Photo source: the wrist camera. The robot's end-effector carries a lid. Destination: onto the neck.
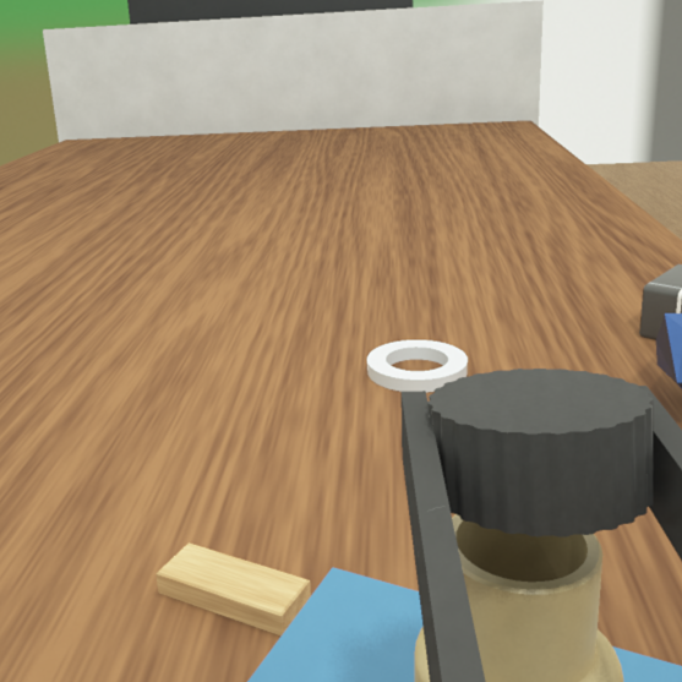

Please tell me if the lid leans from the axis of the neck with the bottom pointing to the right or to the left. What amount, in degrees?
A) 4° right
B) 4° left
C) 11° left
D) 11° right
A
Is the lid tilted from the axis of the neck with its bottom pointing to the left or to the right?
right
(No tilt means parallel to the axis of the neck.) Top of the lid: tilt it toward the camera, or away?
Toward
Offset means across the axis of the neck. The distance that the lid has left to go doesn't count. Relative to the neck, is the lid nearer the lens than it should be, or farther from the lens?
Nearer
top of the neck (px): [520, 540]
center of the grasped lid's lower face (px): [539, 488]
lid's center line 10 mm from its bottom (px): [536, 414]
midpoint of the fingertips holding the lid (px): [520, 419]
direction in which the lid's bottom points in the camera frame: [0.08, 0.98, 0.17]
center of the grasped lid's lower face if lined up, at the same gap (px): [523, 468]
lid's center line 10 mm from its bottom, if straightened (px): [542, 418]
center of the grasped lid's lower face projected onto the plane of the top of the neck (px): [536, 562]
